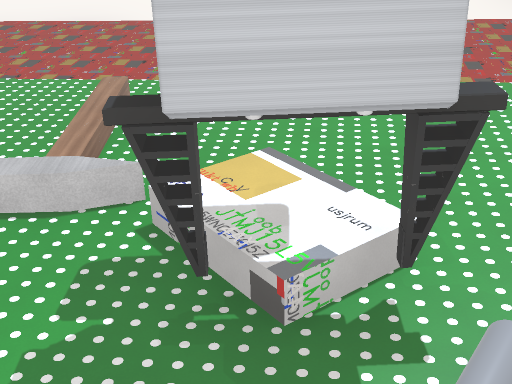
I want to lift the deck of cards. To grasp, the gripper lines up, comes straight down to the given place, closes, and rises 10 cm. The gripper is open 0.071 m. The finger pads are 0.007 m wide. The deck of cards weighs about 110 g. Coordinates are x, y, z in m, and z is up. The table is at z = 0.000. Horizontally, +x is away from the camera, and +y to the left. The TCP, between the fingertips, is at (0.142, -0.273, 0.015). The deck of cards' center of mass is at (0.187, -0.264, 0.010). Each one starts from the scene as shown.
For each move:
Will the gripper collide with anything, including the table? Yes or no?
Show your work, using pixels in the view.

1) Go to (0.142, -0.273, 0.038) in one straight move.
Path of the gripper's tip: (303, 266) to (303, 212)
Height above the table: 0.015 m to 0.038 m
Nothing is in the way.
Answer: No

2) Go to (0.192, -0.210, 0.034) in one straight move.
Path of the gripper's tip: (303, 266) to (148, 170)
Height above the table: 0.015 m to 0.034 m
After 0.012 m, a finger hits the deck of cards at (371, 238).
Answer: Yes
